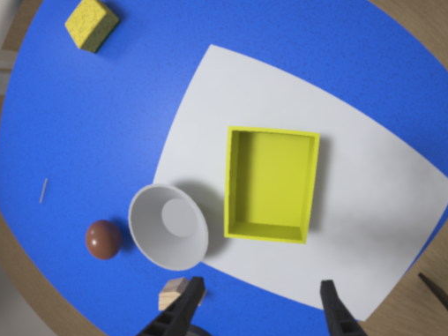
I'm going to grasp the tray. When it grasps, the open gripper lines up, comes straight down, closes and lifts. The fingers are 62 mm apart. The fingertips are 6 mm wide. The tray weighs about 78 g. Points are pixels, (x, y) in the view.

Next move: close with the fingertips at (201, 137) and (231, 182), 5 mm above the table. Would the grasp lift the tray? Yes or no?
No
